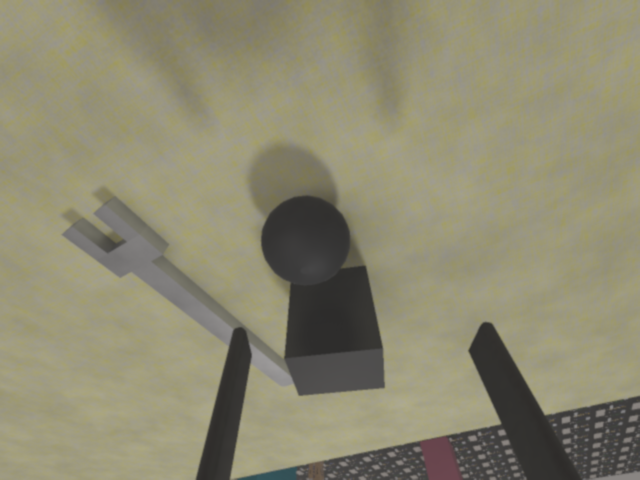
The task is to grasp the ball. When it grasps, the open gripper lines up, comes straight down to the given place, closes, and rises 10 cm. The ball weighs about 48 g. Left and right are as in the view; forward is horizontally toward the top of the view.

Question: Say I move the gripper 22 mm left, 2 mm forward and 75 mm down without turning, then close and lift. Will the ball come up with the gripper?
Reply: Yes
